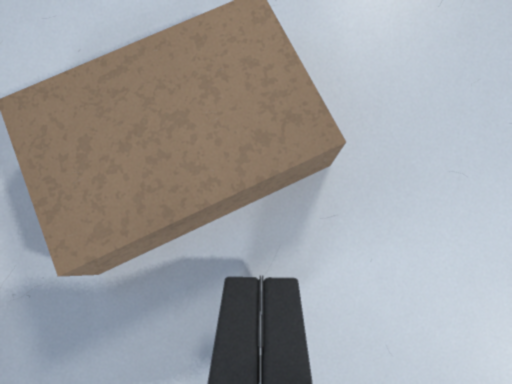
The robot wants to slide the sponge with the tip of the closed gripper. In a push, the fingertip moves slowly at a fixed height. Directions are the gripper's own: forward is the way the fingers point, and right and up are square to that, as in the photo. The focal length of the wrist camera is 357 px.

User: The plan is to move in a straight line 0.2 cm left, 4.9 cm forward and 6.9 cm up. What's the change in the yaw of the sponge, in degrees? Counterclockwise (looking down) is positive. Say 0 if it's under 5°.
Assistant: 40

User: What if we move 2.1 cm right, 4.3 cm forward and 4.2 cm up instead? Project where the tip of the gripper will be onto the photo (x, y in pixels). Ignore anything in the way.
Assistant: (313, 152)
